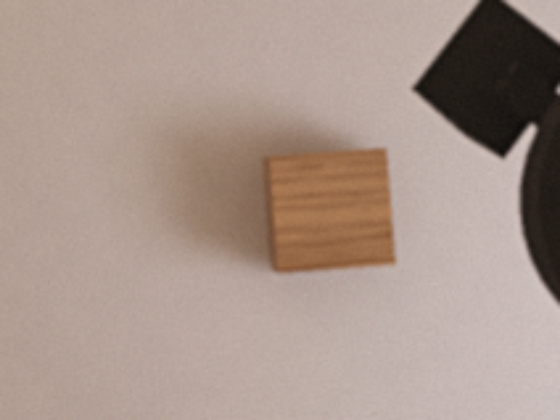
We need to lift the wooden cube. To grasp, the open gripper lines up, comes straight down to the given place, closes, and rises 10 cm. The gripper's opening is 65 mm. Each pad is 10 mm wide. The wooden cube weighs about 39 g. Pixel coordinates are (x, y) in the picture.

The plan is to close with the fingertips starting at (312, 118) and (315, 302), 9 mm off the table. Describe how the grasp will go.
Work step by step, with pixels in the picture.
Way in: clear.
The fingers overlap it by 32 mm from their tips.
Width at the pads: 40 mm
Once gripped, the pads press on it head-on.
Weight: about 39 g
Center of mass: (327, 210), 4 mm horizontally from the middle of where it's gripped
The pads can hold that.
Answer: It's held firmly, and lifts cleanly.
